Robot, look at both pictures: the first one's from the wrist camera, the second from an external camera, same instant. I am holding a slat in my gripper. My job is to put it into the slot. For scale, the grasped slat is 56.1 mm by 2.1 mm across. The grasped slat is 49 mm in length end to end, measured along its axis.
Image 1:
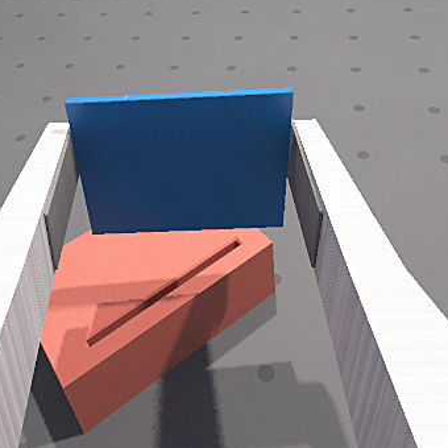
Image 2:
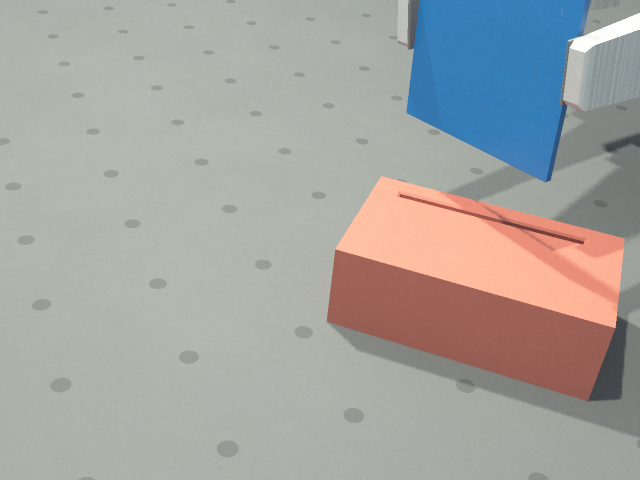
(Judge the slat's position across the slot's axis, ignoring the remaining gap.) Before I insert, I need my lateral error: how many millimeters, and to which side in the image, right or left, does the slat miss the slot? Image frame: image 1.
9 mm, right
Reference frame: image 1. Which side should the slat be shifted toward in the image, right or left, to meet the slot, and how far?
Left, 9 mm
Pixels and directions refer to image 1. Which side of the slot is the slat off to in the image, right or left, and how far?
Right, 9 mm
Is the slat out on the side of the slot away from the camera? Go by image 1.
Yes
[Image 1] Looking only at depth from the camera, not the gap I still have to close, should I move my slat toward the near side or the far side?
Toward the near side.
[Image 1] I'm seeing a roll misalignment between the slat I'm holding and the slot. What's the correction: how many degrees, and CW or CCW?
33.7° CCW
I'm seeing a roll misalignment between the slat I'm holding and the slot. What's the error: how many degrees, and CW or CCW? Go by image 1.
33.7° CW
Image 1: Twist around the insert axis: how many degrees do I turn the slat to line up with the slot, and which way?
33.7°, counterclockwise
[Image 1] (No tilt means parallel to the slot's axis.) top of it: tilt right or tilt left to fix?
left
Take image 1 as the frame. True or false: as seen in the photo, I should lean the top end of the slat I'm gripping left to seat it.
True
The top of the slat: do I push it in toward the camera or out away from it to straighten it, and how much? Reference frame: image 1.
Out away from the camera, 1.9 degrees
